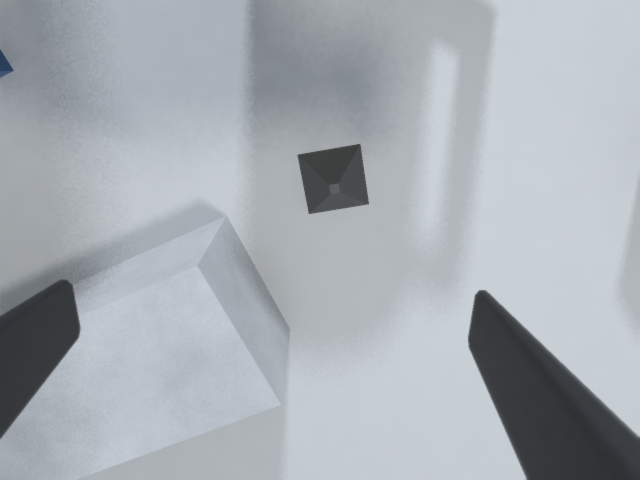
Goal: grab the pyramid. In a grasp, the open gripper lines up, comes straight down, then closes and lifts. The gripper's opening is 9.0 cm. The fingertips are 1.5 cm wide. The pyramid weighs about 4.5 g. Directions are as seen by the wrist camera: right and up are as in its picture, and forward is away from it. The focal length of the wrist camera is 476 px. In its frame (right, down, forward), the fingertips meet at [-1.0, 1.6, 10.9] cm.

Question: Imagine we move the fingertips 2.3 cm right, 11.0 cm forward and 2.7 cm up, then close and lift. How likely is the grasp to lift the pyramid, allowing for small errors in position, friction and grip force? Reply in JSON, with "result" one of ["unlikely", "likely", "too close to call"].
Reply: {"result": "unlikely"}

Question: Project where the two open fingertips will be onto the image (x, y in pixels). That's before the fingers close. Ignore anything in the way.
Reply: [250, 213] and [445, 218]
